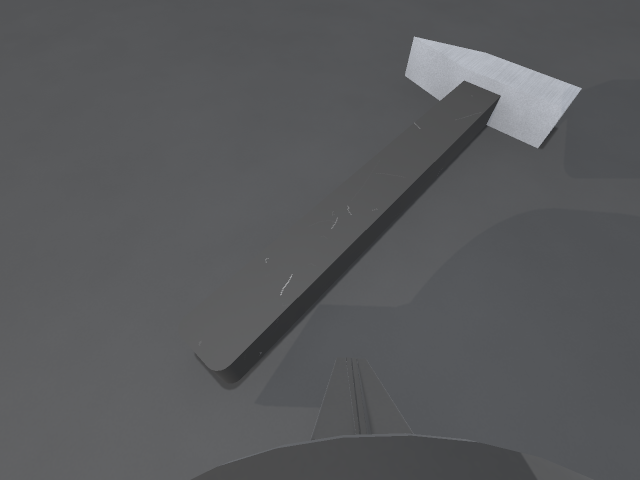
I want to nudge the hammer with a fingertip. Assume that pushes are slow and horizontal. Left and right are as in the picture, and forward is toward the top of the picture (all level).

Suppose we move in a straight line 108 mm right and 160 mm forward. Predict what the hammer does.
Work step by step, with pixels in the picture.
The push goes from (349, 379) to (522, 84).
In the picture, it goes mostly up.
The center of mass is at (481, 101). Projected to the push's height, it's at (483, 97).
The push's line passes right of the center of mass.
Pushing up, right of the center of mass, turns it counterclockwise.
Answer: It slides, and turns counterclockwise by about 25° (seen from above).

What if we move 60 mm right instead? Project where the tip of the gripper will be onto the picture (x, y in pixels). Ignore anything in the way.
(549, 379)

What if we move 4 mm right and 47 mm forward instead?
(353, 245)

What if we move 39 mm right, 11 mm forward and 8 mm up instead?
(481, 333)

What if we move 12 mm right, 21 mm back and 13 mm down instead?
(391, 464)
